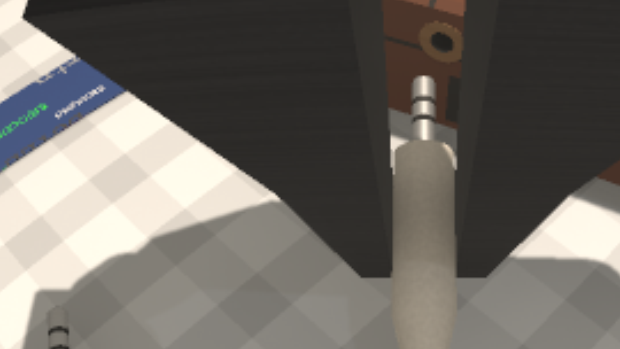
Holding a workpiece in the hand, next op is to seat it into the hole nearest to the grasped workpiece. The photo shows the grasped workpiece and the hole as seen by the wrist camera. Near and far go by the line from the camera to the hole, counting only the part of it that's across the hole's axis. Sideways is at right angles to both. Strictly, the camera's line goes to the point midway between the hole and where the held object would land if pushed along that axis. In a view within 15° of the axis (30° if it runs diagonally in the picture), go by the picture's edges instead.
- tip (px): (423, 79)
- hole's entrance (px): (442, 42)
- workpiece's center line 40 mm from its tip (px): (424, 317)
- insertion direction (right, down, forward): [0.37, -0.79, 0.49]
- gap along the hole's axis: 7.8 mm
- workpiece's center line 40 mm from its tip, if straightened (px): (308, 267)
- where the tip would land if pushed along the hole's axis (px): (441, 52)
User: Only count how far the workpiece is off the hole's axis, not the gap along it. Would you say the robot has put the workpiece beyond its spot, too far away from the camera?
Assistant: Yes
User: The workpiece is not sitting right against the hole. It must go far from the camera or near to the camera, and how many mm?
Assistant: Near to the camera, by 1.9 mm.
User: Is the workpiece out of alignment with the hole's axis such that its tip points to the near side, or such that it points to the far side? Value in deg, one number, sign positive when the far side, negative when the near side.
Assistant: -5
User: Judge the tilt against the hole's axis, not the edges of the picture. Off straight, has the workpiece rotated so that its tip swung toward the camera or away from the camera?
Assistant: Toward the camera
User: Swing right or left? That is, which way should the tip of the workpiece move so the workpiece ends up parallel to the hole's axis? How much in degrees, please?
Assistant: right, 26°
